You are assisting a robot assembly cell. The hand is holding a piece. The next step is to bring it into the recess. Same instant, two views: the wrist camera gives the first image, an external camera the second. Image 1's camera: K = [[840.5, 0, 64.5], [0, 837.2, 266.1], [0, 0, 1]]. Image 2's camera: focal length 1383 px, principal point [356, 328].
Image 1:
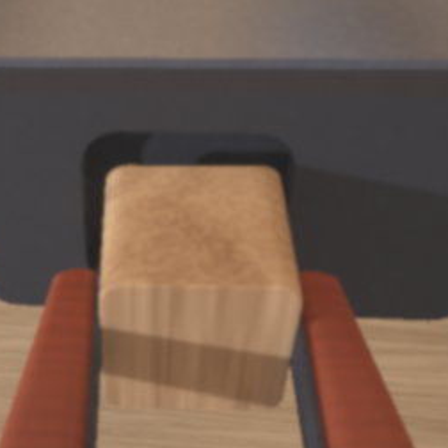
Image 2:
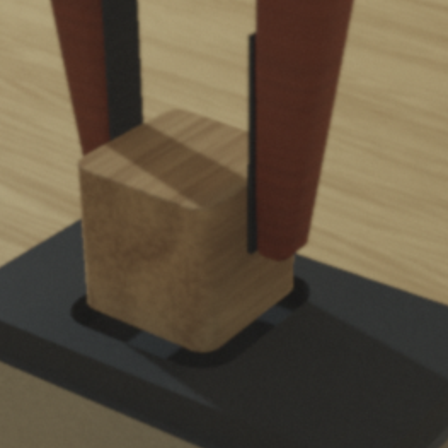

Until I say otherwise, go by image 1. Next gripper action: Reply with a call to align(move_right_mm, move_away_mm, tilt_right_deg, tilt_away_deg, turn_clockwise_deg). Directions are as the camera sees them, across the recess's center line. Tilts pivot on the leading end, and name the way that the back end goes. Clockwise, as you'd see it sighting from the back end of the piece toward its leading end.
align(-0.8, -1.2, -2, 0, 0)
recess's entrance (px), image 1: [183, 216]
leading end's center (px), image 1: [189, 230]
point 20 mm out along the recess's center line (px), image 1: [183, 312]
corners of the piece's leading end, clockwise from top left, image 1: [106, 165], [282, 165], [263, 289], [108, 287]
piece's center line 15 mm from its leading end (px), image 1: [193, 302]
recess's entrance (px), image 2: [192, 300]
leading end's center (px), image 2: [191, 294]
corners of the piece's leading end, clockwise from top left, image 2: [79, 303], [178, 238], [300, 285], [207, 357]
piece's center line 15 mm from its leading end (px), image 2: [189, 210]
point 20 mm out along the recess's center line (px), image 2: [186, 187]
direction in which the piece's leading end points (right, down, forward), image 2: [-0.05, 0.83, 0.56]
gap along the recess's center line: 2.0 mm
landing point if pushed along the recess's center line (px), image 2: [192, 305]
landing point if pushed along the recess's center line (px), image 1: [189, 222]
